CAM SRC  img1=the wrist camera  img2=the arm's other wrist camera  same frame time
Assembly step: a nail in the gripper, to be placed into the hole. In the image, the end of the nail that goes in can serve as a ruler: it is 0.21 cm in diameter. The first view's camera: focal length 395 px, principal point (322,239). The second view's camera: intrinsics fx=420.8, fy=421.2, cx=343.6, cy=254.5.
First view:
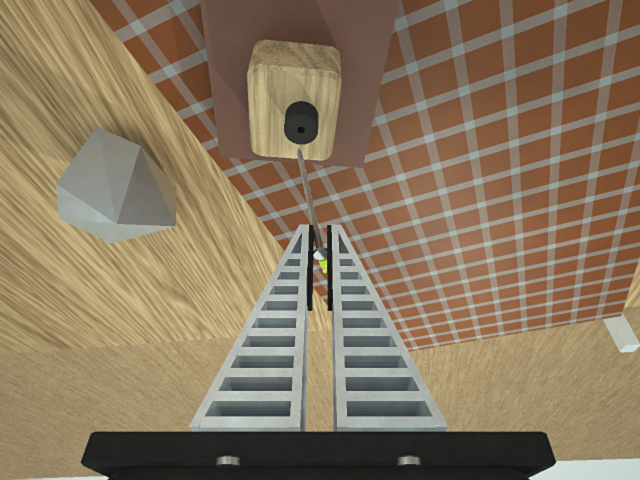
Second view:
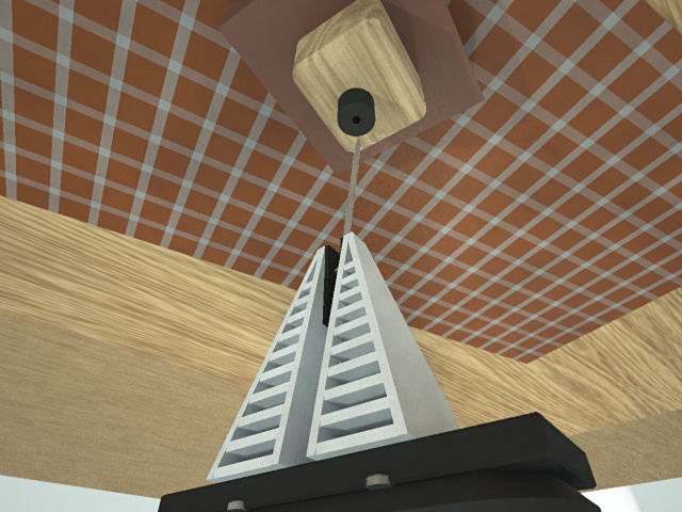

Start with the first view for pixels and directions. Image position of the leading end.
(298,148)
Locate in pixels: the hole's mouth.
(301,130)
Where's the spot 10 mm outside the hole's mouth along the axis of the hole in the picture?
(300,144)
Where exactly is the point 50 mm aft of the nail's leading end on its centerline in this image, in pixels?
(317,238)
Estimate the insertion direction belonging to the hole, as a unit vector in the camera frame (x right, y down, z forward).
[0.00, -0.76, 0.65]
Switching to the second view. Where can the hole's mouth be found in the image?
(356,120)
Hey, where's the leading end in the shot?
(358,139)
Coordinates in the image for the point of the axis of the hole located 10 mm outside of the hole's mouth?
(356,135)
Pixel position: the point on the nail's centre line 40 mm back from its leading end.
(347,227)
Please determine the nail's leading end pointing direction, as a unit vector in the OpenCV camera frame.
[0.11, -0.83, 0.54]
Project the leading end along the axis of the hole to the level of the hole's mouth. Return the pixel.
(358,119)
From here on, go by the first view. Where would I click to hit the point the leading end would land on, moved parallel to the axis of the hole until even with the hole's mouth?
(299,129)
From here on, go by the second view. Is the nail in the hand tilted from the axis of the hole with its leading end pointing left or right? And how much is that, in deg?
right, 6°
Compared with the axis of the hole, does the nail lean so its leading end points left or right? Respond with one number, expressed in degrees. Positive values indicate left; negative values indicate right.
-6
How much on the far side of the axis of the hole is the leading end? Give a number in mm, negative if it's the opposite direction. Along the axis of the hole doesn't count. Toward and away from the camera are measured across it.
-0.1
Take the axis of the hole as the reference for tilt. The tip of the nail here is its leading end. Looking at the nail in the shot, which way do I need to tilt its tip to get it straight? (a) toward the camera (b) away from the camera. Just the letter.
b
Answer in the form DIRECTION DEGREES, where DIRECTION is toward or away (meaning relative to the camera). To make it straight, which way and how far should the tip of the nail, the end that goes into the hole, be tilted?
away 7
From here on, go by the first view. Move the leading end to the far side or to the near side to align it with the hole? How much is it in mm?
far side, 0.2 mm
